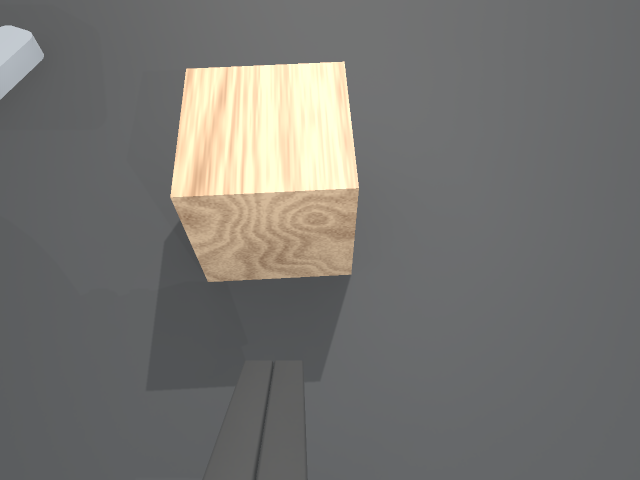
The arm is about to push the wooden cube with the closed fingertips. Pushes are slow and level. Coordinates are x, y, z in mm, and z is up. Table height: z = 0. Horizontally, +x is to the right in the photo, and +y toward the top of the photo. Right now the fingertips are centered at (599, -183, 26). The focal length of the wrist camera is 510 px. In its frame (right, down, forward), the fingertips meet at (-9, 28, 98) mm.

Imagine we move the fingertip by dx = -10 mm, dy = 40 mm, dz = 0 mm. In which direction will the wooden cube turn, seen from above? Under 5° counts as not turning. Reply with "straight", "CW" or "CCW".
CW
